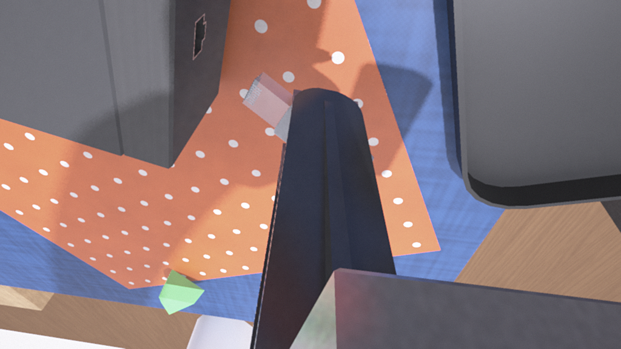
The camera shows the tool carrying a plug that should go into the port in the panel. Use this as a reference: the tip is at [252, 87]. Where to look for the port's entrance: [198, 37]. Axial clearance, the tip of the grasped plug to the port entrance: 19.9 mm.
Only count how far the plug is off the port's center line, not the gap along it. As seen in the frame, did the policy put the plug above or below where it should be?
Below
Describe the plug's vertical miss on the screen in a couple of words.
Too far down
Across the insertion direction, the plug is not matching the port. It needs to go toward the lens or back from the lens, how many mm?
Toward the lens, 6.3 mm.
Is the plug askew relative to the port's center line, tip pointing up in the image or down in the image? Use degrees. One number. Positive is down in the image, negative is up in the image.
-18
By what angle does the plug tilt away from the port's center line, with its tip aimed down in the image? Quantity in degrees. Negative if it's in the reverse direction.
-18
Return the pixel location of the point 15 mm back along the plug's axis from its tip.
[286, 113]
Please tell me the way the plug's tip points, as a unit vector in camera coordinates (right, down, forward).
[-0.79, -0.60, -0.11]
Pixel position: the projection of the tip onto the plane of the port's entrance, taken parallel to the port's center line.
[196, 67]
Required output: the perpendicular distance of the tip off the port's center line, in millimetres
11.4 mm
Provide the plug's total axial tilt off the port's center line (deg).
19°
